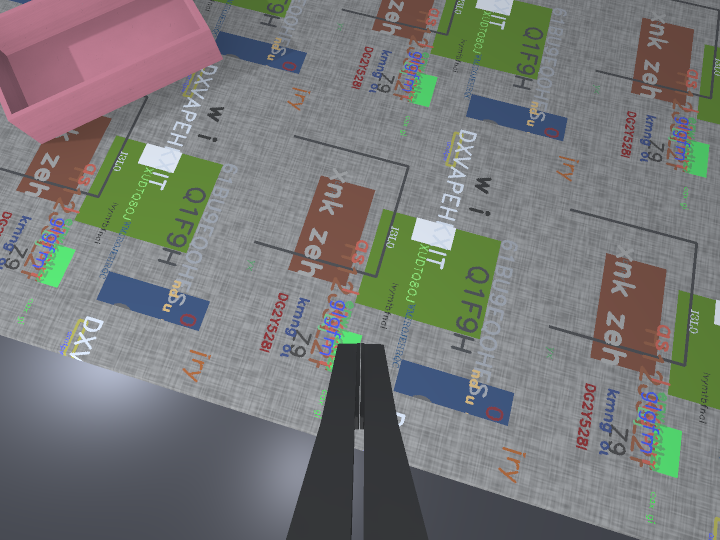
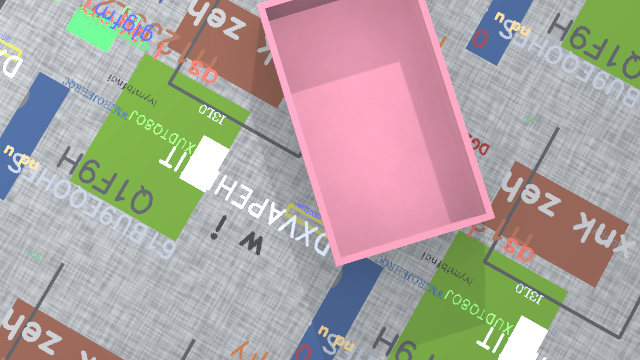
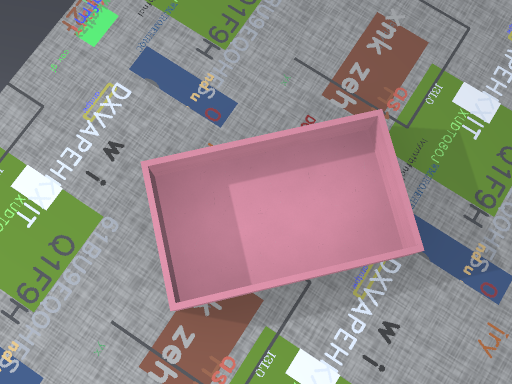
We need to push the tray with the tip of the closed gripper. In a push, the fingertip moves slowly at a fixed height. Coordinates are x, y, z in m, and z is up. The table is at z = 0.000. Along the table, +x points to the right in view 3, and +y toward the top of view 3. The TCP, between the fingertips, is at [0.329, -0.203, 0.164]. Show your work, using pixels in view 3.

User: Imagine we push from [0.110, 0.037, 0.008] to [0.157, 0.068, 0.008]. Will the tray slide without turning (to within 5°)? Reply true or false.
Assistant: Center of mass: [278, 211]
Path: [139, 304] to [213, 255]
The line of the push goes through the center of mass.
That leaves almost no lever to turn it.
Answer: true
